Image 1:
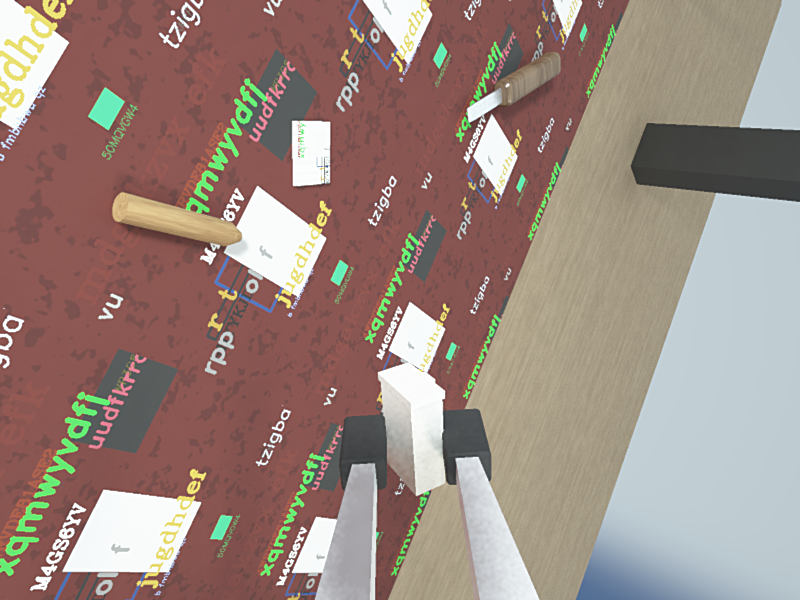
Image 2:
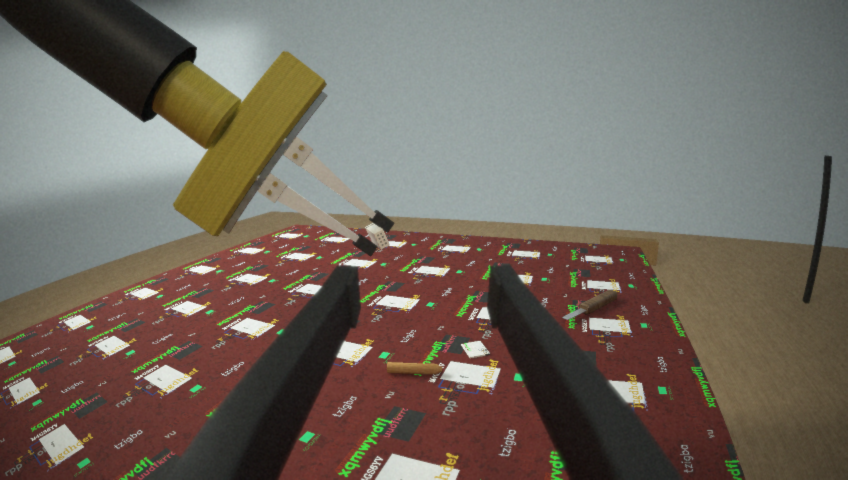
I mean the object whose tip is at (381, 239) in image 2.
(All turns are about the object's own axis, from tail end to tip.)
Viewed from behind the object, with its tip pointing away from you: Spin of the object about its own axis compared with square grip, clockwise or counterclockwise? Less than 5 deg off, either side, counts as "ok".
counterclockwise
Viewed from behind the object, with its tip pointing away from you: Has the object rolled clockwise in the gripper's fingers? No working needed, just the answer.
no
